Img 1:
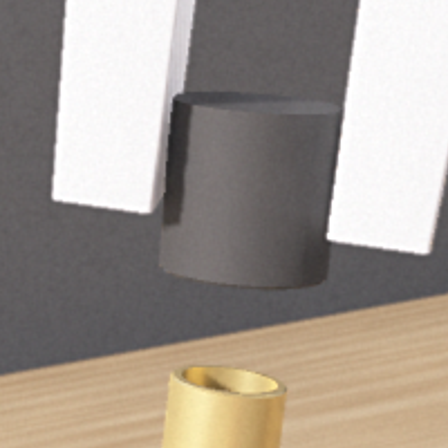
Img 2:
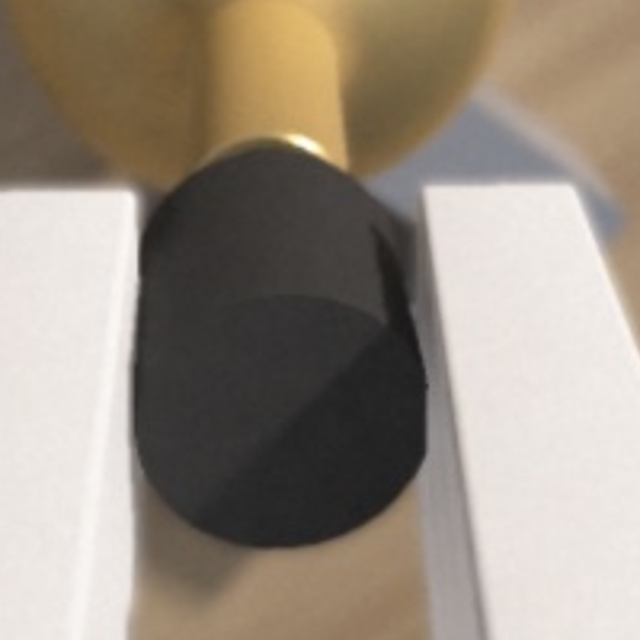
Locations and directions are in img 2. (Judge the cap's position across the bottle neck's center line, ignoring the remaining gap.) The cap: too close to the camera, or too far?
Too close
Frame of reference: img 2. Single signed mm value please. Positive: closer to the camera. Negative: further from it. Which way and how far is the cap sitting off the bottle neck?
2
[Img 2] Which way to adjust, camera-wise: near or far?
Far.
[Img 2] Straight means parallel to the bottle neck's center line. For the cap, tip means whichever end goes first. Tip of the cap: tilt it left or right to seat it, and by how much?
Right by 2°
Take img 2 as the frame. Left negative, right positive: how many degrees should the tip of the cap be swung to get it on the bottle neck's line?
2°
